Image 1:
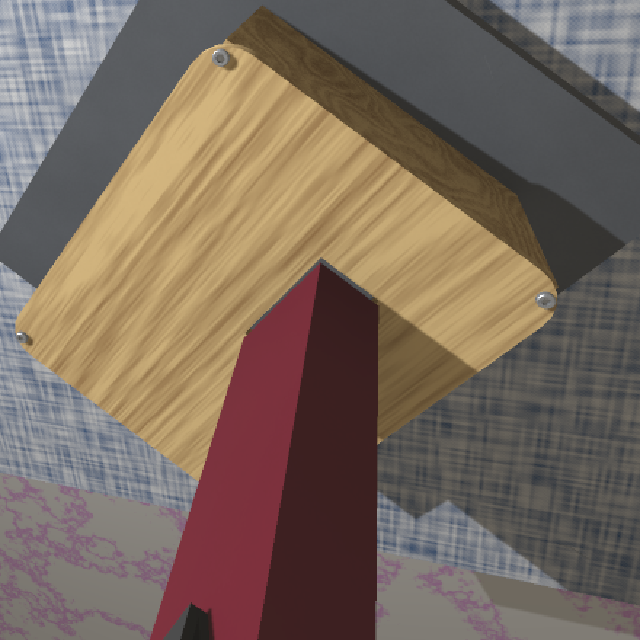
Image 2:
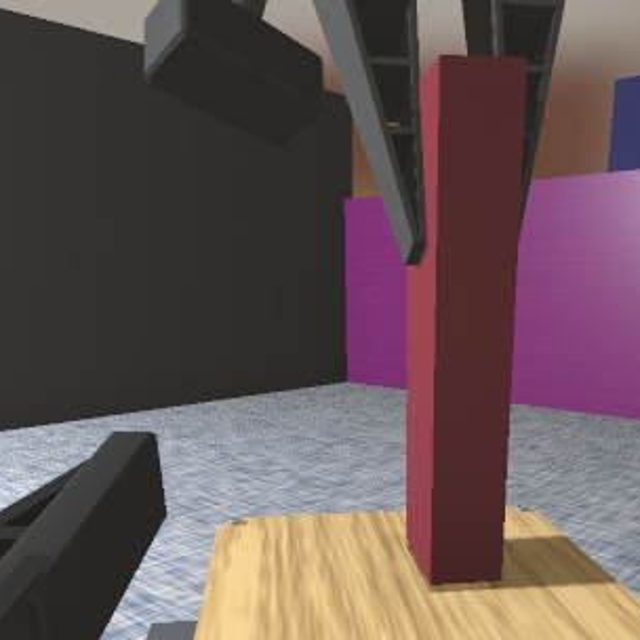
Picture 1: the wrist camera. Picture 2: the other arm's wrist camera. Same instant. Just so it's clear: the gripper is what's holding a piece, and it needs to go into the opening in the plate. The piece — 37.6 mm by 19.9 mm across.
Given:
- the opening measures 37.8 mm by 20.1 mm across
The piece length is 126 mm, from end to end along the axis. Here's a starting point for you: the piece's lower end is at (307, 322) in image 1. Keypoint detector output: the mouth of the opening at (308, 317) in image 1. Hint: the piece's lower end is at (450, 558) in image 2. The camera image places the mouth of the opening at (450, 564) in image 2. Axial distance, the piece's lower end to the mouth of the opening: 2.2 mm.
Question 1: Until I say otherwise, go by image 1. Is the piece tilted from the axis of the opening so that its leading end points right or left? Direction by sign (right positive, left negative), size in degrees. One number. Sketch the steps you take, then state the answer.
Leading end at (307, 322)
50 mm back along its center line: (280, 478)
If it were straight, that would be at (281, 479)
The difference has a component of 0.7 px left
At about 4.87 px/mm, that's 0.7 / 4.87 = 0.1 mm
Its tail end leans asin(0.1 / 50) = 0° that way
Answer: 0
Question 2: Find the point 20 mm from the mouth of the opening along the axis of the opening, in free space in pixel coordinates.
(300, 367)
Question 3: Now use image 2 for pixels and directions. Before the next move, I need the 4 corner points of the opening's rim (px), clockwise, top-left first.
(405, 544), (466, 541), (501, 588), (430, 593)
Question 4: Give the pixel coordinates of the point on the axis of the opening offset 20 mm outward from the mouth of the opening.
(451, 500)
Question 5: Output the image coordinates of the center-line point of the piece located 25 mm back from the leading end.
(452, 476)
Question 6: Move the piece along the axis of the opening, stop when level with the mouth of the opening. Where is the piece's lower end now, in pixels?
(450, 564)
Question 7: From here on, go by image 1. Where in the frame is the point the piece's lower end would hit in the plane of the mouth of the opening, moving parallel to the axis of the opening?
(308, 317)
